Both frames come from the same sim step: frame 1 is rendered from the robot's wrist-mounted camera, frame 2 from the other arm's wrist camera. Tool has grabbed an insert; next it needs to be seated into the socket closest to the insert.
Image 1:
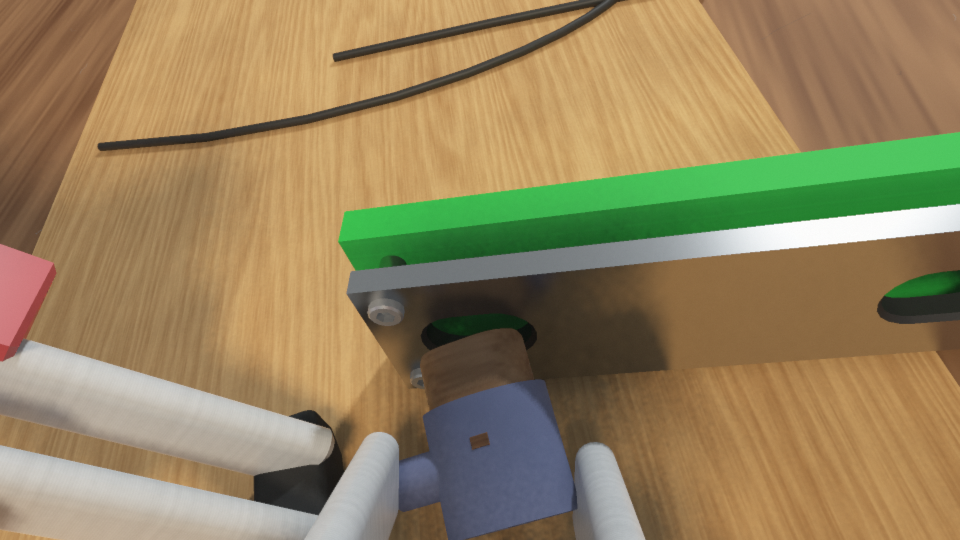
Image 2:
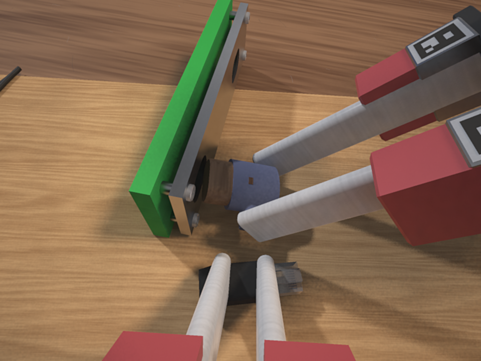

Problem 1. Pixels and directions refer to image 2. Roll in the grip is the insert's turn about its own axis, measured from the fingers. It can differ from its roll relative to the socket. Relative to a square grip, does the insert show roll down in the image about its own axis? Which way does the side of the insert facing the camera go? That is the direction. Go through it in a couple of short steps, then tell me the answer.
Across its tip, its midline runs from (204, 200) to (207, 160)
Square in the fingers, that would run from (205, 197) to (205, 163)
So it's rolled about 18° down in the image
So: Yes

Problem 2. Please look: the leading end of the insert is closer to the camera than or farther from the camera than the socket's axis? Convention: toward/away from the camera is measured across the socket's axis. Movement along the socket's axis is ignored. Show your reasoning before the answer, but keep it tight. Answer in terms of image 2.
Image 2: tip at (205, 180), socket at (200, 178)
Image 1: tip at (469, 346), socket at (478, 337)
Let g be the gap along the axis, d the offset away from image 2's camera, and s the offset downward in image 2
s ≈ 0.1 mm
In image 2 it looks 2.4 mm out along the axis: 0.98 g + 0.19 d = 2.4
In image 1 it looks -1.6 mm across the axis (right is positive): 0.7 d - 0.72 s = -1.6
Solving: g = 2.9 mm, d = -2.2 mm
So: Closer

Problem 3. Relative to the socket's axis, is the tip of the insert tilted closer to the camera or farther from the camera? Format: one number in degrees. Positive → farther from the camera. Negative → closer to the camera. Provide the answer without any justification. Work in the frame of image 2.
-21

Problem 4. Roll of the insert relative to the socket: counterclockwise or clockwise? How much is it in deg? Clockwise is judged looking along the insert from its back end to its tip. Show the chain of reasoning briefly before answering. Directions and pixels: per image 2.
Across its tip, its midline runs from (204, 200) to (207, 160)
Matched to the socket, that would run from (205, 199) to (206, 162)
So it's rolled about 9° counterclockwise
So: 9 degrees counterclockwise

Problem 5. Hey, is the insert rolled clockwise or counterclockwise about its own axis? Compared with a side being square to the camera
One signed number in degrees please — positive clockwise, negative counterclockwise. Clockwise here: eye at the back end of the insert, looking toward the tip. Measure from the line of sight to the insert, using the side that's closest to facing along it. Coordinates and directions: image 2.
21

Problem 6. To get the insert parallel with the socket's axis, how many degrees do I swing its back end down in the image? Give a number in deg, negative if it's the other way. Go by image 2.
2

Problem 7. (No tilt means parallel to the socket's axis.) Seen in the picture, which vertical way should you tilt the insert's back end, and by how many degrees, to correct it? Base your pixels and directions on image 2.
Down, 2°
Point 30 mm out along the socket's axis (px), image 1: (472, 498)
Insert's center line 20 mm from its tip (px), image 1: (496, 455)
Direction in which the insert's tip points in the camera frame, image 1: [-0.24, -0.89, 0.38]
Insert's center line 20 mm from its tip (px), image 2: (249, 186)
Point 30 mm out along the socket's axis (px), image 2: (268, 191)
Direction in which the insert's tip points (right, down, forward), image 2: [-0.94, -0.15, -0.31]
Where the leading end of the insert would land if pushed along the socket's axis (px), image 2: (199, 178)
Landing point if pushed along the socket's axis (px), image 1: (470, 333)
